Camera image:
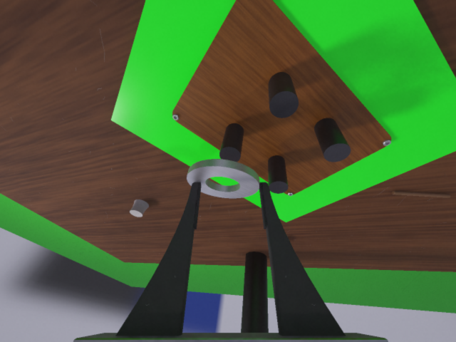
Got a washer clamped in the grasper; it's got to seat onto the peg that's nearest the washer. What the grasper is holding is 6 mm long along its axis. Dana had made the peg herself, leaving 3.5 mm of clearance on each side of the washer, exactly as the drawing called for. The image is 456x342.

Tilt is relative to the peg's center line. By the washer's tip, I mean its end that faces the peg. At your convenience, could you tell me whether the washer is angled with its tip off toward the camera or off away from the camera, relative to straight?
Toward
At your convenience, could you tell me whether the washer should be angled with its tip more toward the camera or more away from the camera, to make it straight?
Away
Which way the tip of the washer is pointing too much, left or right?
It points too much to the left.
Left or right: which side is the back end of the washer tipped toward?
Right
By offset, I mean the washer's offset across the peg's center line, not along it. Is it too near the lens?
Yes
